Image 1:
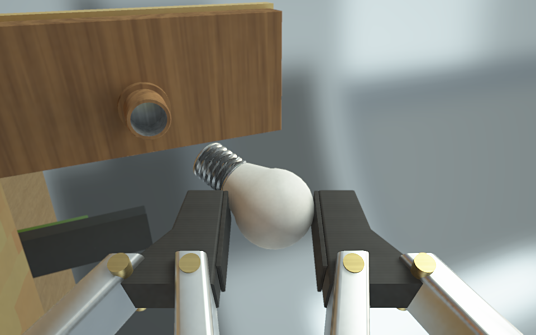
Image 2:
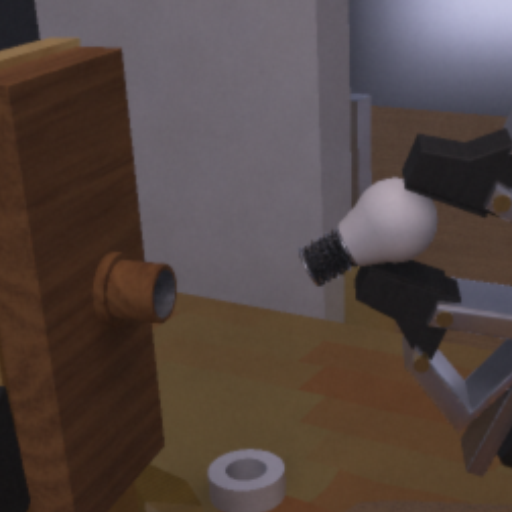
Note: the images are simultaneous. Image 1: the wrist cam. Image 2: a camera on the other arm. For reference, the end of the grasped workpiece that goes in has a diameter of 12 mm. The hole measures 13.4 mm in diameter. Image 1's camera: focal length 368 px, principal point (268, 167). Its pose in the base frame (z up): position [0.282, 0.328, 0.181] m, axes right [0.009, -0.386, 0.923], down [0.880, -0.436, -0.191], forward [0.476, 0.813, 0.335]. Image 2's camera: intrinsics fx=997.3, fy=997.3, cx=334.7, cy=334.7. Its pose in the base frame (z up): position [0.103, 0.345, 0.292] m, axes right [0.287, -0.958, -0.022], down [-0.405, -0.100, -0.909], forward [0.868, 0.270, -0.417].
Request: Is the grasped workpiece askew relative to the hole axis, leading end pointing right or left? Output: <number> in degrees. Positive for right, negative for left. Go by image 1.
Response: -21.8

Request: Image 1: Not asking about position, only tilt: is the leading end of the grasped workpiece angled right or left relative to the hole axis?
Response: Left

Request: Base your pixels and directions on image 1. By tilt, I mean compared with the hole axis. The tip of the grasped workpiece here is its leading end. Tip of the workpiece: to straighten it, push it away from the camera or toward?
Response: Away

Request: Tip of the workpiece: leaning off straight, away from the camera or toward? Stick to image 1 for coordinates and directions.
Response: Toward

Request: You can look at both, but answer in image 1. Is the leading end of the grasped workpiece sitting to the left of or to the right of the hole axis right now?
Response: Right

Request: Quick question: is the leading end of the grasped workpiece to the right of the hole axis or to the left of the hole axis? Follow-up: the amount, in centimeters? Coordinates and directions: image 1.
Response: Right, 1.1 cm
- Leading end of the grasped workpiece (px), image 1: (207, 159)
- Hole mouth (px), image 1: (149, 119)
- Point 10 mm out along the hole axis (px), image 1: (152, 129)
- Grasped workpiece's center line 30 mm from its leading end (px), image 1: (287, 218)
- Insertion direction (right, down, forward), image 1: [-0.39, -0.43, 0.81]
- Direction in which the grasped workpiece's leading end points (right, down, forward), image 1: [-0.76, -0.52, 0.38]
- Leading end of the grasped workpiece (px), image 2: (308, 267)
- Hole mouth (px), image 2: (164, 293)
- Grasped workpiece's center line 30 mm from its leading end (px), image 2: (411, 211)
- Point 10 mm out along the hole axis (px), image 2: (198, 297)
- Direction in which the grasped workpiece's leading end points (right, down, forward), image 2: [-0.87, 0.46, 0.17]
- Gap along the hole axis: 4.2 cm
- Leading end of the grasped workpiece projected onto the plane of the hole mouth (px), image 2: (159, 254)
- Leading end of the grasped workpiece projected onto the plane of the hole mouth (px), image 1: (179, 113)

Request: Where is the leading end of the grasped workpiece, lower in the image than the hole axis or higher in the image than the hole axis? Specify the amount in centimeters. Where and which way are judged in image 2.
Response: Higher, 1.0 cm

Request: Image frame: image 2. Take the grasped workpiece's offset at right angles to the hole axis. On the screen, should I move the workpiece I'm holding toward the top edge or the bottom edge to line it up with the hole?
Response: bottom
